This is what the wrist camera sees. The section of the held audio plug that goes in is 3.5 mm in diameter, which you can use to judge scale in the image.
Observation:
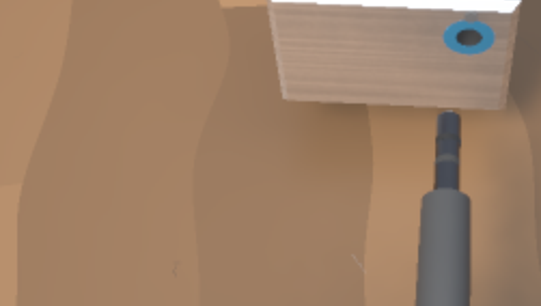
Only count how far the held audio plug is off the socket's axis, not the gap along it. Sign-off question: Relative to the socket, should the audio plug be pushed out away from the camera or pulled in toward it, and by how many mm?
In toward the camera, 4.4 mm
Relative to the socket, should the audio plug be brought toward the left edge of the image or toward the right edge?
It should be brought toward the right edge.
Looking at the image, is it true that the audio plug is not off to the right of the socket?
Yes
